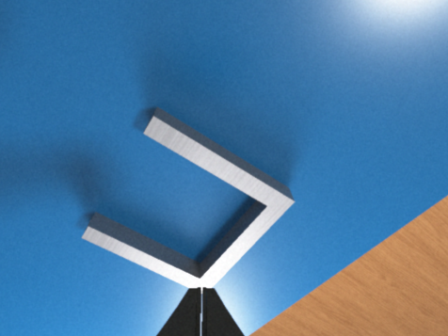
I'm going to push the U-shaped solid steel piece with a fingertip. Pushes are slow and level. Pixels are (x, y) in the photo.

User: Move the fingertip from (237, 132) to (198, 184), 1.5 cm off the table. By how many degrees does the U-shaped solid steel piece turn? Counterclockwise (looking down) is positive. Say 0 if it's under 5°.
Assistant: 9
